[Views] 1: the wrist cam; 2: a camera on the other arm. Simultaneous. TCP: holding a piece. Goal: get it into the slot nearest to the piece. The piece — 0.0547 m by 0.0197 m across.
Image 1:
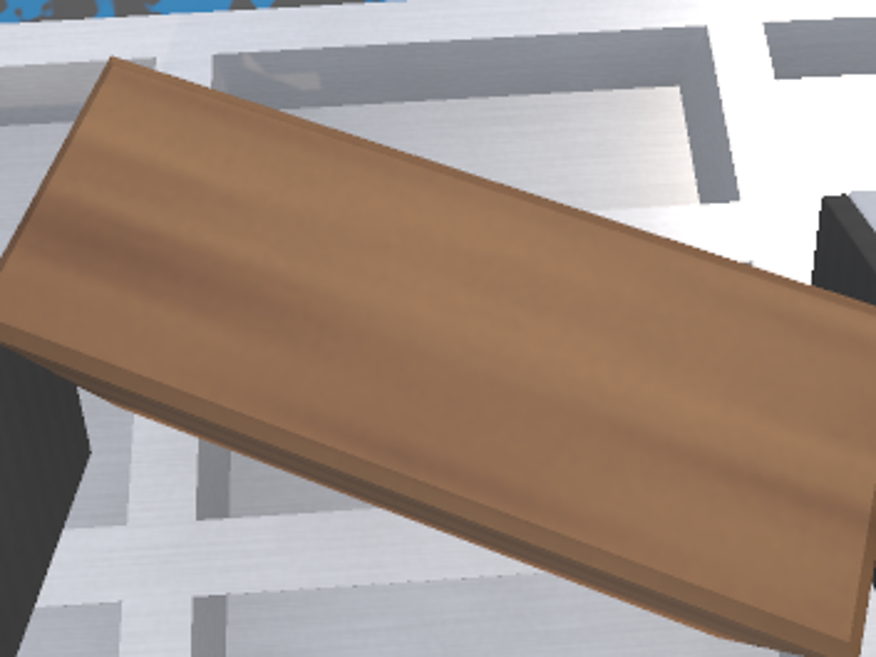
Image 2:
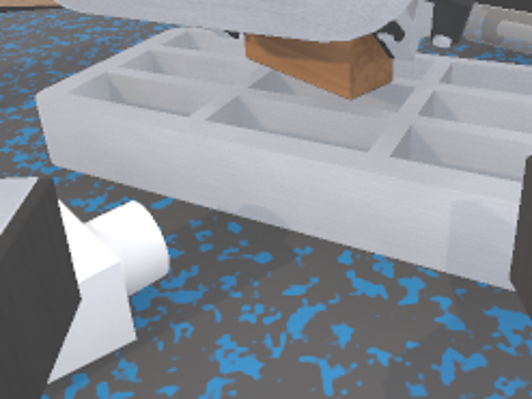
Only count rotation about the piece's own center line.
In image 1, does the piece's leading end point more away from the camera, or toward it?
away
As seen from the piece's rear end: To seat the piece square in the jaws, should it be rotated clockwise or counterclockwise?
counterclockwise
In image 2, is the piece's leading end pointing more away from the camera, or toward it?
away
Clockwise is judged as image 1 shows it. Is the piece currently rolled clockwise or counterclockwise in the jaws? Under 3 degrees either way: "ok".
clockwise
